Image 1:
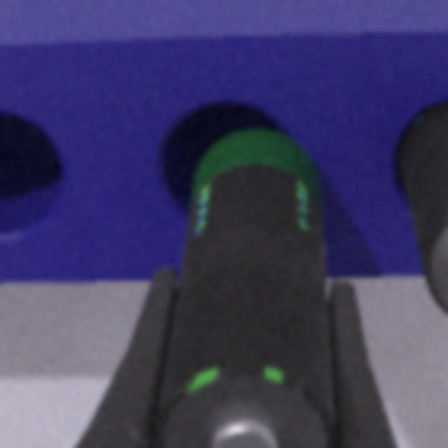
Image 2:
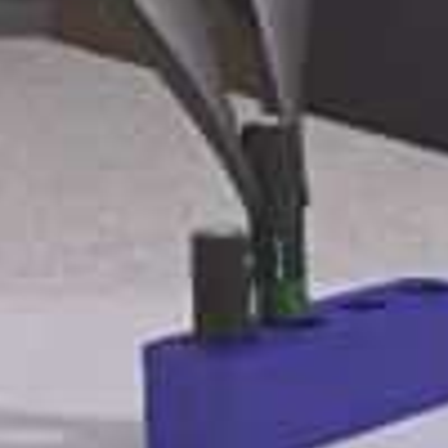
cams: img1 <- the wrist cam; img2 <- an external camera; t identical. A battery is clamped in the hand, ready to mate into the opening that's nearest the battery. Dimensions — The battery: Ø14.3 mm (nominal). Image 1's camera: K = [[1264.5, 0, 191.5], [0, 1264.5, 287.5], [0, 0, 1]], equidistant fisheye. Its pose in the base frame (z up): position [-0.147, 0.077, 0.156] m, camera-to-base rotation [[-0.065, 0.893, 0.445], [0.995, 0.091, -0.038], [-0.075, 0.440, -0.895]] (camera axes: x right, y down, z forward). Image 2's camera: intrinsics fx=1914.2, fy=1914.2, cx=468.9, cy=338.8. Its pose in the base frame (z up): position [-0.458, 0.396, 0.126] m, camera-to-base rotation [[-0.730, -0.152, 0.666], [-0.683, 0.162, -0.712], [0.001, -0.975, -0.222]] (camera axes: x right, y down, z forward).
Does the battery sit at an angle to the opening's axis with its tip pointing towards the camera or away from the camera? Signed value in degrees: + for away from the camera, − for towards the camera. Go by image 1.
-2
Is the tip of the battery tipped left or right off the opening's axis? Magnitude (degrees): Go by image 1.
1° left
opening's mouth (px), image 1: (228, 169)
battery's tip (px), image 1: (257, 186)
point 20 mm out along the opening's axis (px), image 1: (218, 240)
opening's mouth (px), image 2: (294, 321)
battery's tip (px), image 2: (281, 317)
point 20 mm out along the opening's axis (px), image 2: (293, 244)
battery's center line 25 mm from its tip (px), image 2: (275, 220)
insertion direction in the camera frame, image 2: [0.00, 0.98, 0.22]
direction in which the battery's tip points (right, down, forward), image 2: [0.04, 0.98, 0.20]
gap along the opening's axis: 1.4 mm
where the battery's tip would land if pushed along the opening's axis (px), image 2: (281, 322)
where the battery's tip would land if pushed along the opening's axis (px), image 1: (257, 182)
